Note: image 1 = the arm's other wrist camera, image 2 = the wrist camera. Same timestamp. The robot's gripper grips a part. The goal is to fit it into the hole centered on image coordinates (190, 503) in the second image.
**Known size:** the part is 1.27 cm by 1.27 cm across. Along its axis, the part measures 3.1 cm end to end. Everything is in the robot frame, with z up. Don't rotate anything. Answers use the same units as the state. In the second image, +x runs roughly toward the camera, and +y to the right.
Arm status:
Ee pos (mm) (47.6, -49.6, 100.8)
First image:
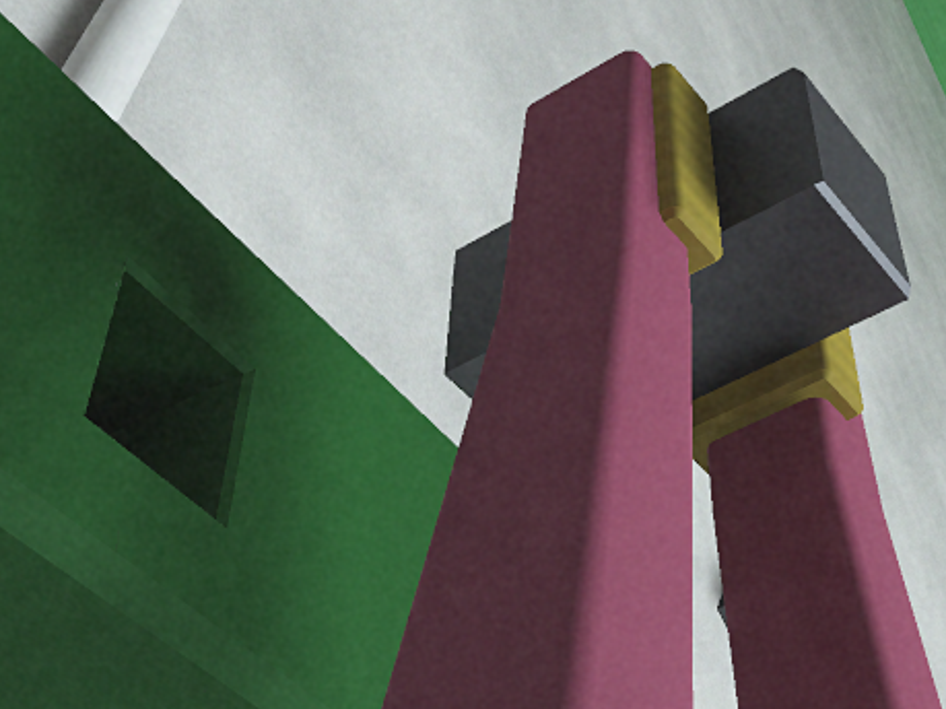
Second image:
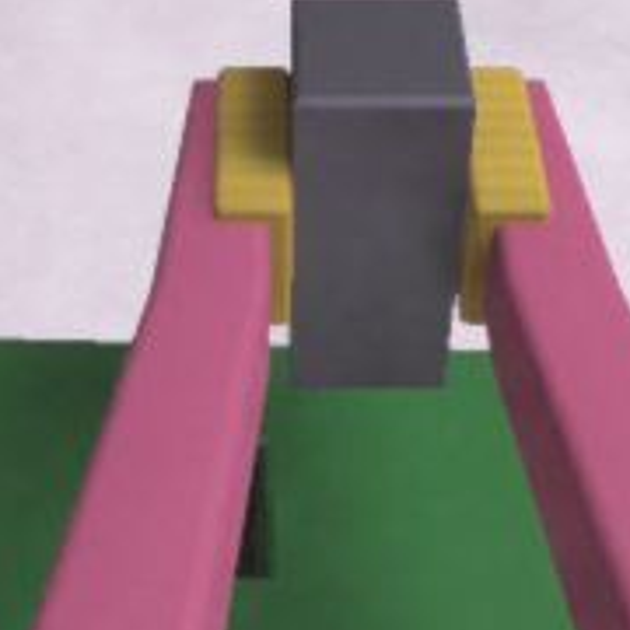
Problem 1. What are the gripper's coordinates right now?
(47.6, -49.6, 100.8)
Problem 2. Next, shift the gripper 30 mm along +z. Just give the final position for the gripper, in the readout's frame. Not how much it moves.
(47.6, -49.6, 130.8)
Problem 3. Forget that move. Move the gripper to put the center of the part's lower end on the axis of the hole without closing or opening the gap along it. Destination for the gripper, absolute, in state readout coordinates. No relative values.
(51.8, -63.4, 100.8)
